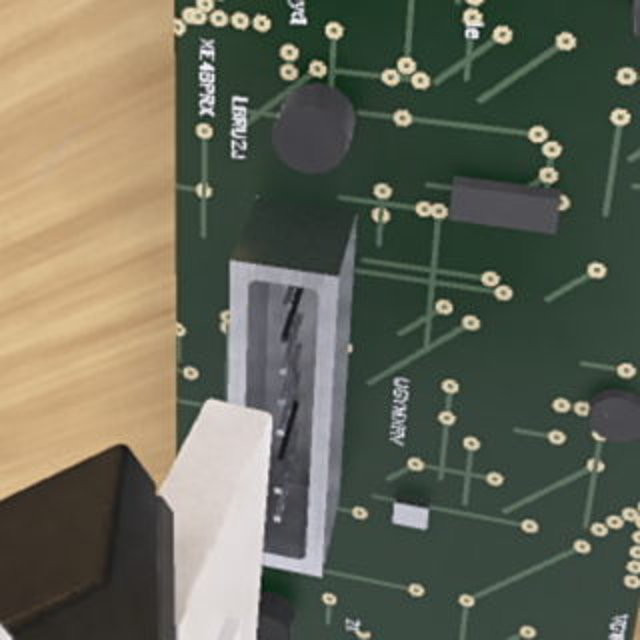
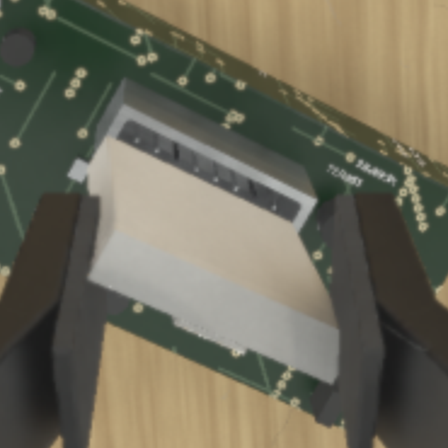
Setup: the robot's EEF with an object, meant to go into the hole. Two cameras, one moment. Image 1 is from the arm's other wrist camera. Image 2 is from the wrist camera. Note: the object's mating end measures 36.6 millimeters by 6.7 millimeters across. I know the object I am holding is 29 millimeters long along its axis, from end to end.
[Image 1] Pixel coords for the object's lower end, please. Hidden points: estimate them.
[230, 553]

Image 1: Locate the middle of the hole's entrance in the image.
[278, 426]

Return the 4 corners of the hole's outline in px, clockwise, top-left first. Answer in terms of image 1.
[248, 278], [319, 289], [305, 561], [241, 548]

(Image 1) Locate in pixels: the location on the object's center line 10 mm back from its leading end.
[200, 624]

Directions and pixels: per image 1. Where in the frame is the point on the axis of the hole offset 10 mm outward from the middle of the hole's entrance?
[259, 491]

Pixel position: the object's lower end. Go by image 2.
[192, 197]

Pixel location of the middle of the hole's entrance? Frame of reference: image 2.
[207, 178]

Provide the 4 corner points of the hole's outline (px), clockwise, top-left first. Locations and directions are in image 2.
[127, 117], [303, 204], [284, 238], [107, 152]

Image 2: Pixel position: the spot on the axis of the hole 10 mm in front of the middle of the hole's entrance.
[211, 208]

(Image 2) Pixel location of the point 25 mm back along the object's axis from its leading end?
[221, 289]

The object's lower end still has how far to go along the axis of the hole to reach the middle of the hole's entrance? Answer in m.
0.014 m

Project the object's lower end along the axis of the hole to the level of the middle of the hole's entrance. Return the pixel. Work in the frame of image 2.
[187, 157]

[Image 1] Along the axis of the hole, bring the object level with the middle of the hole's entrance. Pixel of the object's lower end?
[258, 460]

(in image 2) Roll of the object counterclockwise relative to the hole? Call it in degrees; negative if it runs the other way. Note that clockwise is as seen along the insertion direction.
-1

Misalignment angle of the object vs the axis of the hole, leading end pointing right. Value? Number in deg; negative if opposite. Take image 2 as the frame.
-5

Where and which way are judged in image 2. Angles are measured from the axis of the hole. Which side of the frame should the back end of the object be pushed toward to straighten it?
Left

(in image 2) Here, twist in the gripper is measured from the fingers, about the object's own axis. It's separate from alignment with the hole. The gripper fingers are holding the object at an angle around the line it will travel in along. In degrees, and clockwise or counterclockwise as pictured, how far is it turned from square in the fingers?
30 degrees, clockwise

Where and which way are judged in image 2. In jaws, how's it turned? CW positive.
+30°

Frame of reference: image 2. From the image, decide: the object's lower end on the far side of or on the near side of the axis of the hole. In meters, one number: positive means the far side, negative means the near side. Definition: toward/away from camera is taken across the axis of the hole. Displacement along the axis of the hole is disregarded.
-0.005

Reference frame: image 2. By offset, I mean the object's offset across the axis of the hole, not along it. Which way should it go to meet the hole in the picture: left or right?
Right

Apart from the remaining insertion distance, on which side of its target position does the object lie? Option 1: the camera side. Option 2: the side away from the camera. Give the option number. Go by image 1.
2
